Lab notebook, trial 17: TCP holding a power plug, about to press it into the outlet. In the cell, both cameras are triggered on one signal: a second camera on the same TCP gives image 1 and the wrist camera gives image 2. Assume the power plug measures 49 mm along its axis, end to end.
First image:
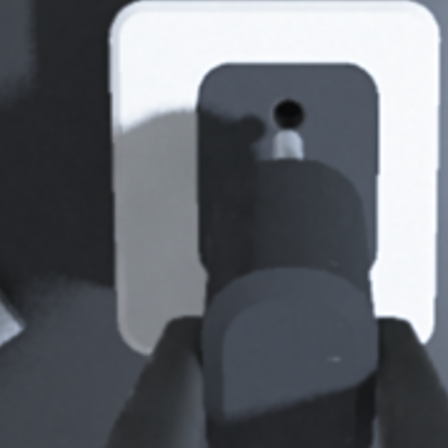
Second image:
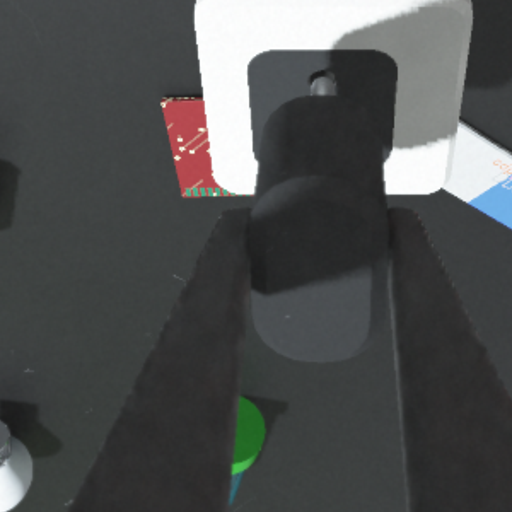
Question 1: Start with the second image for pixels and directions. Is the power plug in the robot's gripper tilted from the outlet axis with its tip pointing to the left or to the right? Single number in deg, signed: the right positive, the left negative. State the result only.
1
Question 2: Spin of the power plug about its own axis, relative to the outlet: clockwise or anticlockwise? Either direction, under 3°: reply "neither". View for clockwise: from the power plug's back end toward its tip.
neither
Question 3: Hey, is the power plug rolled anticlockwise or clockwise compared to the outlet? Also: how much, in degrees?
0°
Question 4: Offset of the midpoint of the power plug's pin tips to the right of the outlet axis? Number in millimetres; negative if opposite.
0.1
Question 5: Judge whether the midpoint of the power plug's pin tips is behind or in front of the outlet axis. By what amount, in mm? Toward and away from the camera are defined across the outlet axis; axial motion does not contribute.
2.4 mm in front
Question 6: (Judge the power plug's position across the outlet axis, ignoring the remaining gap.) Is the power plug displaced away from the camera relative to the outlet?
No
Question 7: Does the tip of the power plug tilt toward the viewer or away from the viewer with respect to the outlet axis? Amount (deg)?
20° away
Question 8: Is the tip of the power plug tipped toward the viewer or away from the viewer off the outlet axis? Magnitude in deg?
20° away
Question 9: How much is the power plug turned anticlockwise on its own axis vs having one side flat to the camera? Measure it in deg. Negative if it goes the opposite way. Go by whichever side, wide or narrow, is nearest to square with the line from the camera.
1
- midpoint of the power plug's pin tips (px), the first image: [287, 197]
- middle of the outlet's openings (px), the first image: [288, 175]
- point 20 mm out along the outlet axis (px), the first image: [287, 197]
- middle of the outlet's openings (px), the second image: [322, 114]
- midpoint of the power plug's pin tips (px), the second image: [323, 130]
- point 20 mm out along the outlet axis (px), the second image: [322, 193]
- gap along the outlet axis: 6.5 mm
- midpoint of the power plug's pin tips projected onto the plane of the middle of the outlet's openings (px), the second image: [323, 106]
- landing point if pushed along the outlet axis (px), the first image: [287, 190]
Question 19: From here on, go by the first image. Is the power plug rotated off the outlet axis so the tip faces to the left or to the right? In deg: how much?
1° left
